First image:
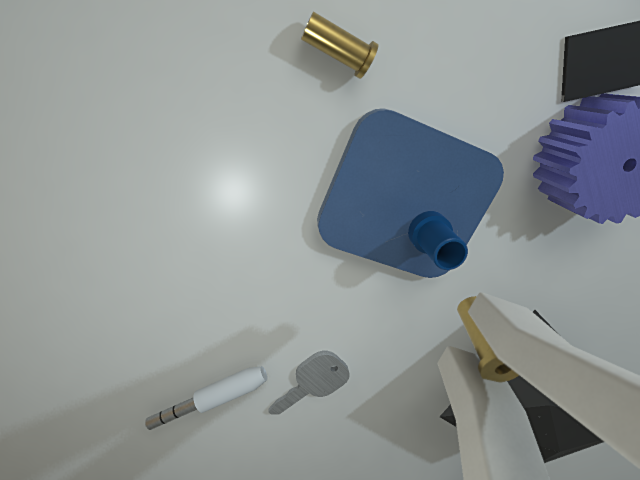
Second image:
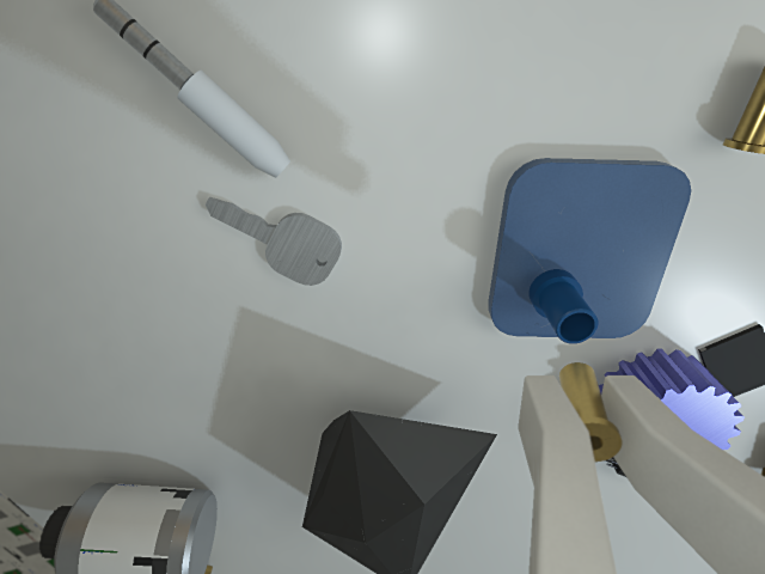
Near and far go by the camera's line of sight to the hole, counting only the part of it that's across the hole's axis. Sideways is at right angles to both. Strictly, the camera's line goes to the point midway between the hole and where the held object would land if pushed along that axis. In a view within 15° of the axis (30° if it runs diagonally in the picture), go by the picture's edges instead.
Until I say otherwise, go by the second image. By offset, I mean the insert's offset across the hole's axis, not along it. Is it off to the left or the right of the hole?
left
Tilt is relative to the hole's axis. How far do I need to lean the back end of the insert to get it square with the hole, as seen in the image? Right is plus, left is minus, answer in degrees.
10°
